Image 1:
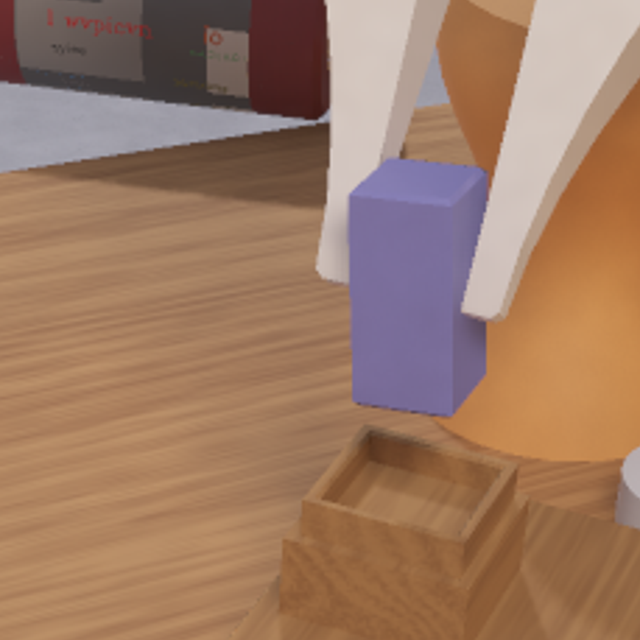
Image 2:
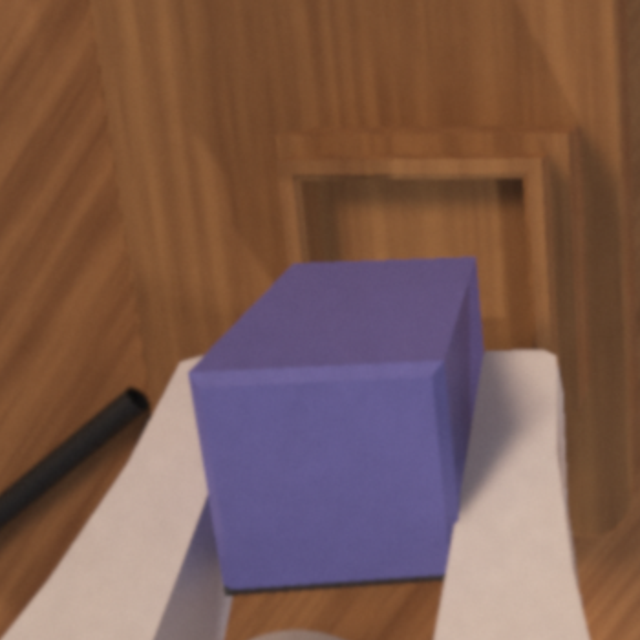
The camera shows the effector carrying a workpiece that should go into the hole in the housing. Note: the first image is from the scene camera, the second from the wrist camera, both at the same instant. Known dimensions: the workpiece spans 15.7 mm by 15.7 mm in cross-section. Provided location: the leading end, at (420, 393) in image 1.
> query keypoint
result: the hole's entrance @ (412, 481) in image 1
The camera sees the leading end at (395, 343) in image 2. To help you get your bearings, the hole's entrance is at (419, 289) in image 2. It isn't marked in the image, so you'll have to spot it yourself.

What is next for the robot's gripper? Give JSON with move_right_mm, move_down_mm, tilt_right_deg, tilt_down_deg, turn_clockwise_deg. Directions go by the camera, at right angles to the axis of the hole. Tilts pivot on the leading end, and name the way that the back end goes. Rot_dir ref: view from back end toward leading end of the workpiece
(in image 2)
{"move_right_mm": -0.9, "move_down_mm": -2.2, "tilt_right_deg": -7, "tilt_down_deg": -2, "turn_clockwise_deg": 0}
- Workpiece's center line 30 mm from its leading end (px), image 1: (418, 200)
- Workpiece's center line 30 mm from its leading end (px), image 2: (339, 465)
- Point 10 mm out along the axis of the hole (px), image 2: (395, 310)
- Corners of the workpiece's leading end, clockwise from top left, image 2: (305, 269), (468, 263), (480, 411), (325, 420)
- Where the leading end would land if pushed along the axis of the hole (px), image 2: (430, 310)
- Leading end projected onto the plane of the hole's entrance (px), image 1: (412, 473)
